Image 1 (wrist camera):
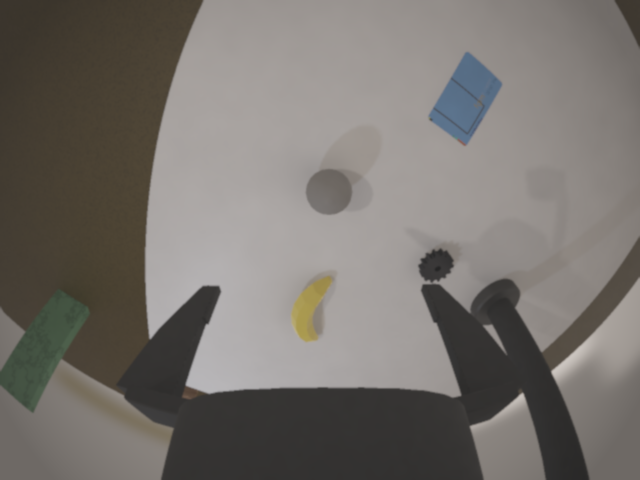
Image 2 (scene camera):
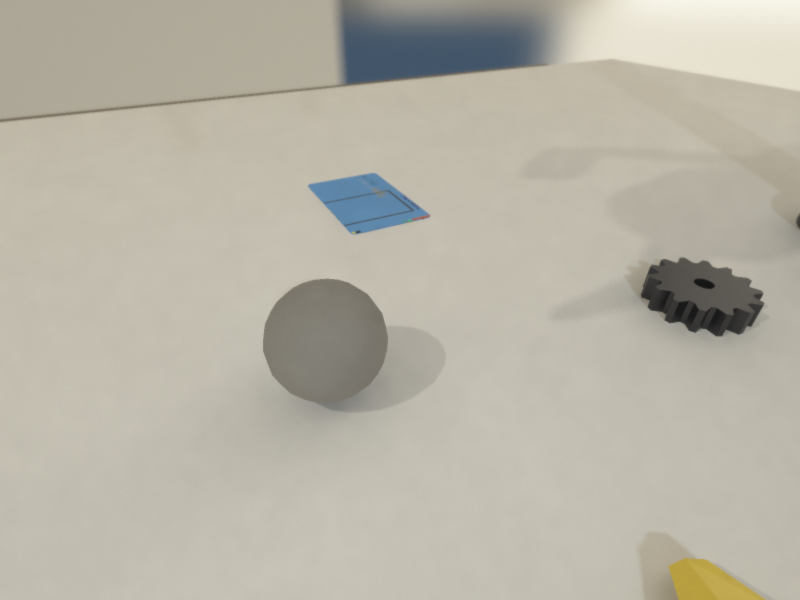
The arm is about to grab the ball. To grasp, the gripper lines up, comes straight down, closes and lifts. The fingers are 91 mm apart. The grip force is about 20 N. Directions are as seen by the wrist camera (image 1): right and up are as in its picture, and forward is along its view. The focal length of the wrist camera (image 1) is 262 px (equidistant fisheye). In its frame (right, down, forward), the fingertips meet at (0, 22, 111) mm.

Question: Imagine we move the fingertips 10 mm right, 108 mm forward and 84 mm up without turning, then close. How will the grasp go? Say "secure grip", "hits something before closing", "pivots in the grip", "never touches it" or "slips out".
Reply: never touches it
